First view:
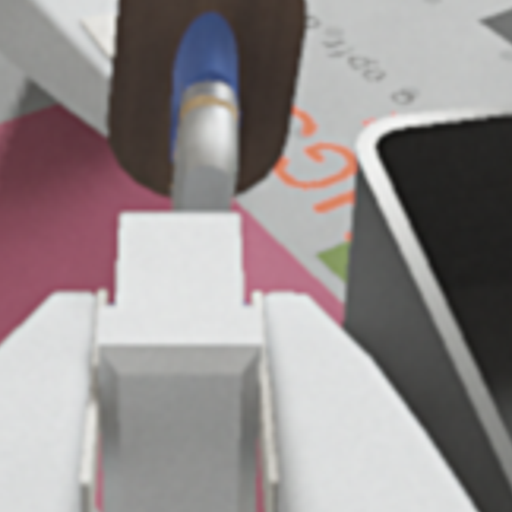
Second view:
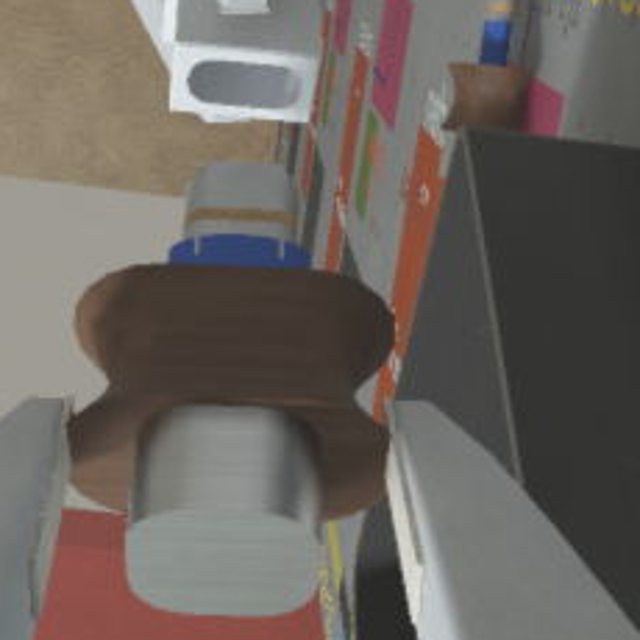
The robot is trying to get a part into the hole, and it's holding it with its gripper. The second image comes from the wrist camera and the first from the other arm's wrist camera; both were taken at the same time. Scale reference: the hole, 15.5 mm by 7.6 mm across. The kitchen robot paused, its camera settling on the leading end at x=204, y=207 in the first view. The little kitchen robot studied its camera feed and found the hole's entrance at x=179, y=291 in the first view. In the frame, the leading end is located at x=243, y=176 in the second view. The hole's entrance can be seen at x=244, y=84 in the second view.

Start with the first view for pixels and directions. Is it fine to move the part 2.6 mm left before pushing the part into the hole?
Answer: Not yet. Roll the part 5° clockwise, as seen from its back end. Then make that move, and push it straight in.
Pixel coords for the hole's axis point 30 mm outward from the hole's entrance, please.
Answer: x=180, y=133
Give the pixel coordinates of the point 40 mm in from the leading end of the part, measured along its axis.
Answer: x=205, y=19
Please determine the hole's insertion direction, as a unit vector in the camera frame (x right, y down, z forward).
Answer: [0.03, 0.63, -0.78]
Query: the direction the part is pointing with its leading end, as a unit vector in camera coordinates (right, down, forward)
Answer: [0.01, 0.65, -0.76]
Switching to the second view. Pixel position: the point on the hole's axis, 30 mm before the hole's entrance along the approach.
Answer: x=243, y=244
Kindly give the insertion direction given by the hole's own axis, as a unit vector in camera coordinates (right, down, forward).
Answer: [-0.01, -0.78, 0.63]
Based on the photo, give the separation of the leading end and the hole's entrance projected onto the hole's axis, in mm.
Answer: 15.1 mm
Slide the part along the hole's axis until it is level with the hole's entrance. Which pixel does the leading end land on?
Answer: x=243, y=100
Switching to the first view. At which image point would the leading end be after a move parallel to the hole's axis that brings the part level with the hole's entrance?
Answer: x=205, y=292
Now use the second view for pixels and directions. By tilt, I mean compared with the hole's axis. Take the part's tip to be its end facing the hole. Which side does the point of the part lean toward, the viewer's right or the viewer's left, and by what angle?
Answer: The viewer's right, 2°
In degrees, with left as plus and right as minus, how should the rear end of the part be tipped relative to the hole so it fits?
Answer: -2°
